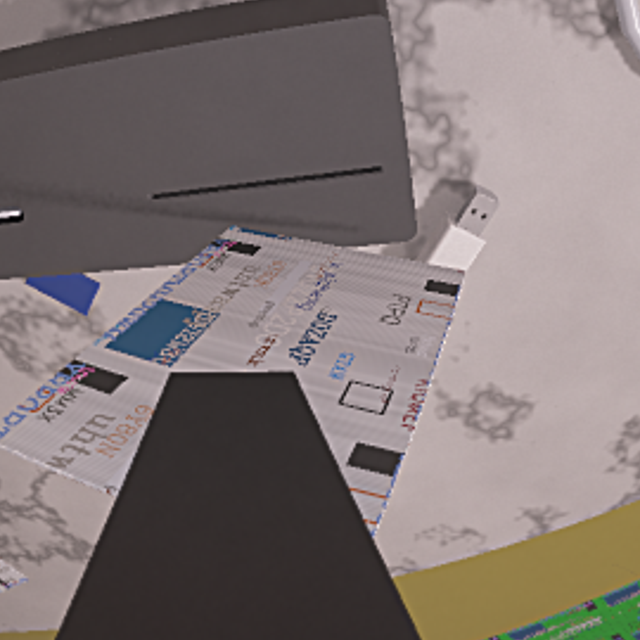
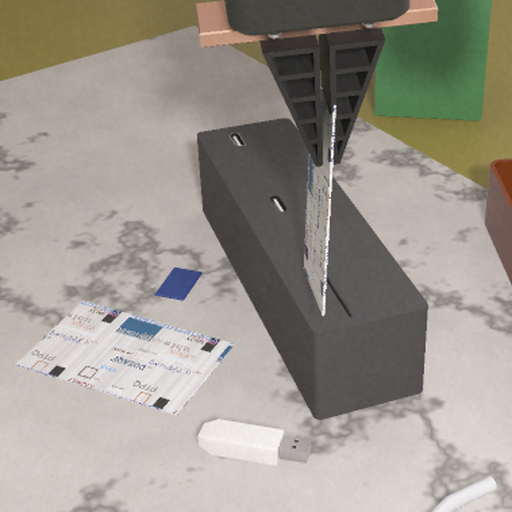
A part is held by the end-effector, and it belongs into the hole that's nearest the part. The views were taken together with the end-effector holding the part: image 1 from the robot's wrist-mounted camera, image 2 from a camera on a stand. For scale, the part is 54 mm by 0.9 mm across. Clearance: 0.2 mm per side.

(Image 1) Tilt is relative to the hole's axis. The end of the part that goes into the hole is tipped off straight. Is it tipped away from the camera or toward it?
away
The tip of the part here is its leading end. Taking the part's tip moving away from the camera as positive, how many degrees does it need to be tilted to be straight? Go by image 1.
-4°
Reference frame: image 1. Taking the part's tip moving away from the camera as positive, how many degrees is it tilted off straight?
4°
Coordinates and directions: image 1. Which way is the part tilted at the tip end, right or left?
Right
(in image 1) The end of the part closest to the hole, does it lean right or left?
It leans right.
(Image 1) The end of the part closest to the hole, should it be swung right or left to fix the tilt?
It should be swung left.
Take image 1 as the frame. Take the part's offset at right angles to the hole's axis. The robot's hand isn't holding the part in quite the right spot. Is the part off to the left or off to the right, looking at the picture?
It's off to the right.
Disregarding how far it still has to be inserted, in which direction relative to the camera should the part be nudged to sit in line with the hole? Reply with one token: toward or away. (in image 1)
toward
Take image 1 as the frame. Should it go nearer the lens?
Yes
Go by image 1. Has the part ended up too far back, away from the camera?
Yes
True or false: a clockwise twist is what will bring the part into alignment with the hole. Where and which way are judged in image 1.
False
